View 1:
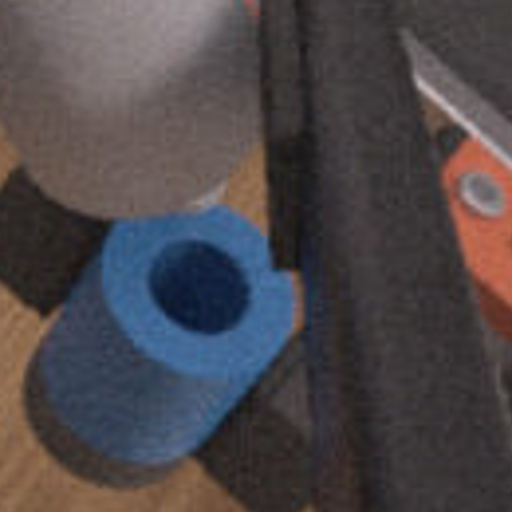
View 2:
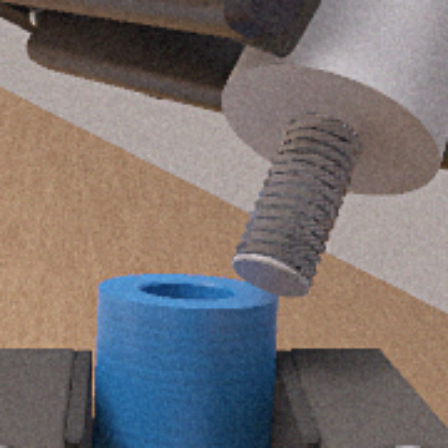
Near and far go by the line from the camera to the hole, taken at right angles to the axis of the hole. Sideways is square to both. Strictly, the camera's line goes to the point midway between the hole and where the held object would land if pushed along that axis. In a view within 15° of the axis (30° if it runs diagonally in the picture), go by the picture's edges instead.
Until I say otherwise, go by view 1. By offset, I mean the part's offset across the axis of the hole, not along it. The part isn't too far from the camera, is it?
Yes, it is.

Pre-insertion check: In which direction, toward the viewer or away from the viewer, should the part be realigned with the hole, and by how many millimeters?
Toward the viewer, 7.0 mm

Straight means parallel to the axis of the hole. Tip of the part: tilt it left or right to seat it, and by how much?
Left by 25°

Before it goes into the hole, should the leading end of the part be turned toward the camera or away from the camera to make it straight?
toward

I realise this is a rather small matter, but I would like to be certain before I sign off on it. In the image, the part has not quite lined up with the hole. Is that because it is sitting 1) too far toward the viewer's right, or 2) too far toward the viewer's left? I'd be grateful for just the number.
2
